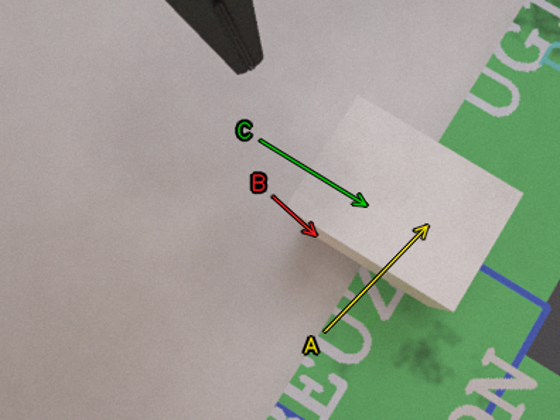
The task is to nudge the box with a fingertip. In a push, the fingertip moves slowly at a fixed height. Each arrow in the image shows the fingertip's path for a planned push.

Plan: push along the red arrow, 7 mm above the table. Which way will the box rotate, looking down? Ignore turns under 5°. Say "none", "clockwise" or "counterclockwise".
counterclockwise
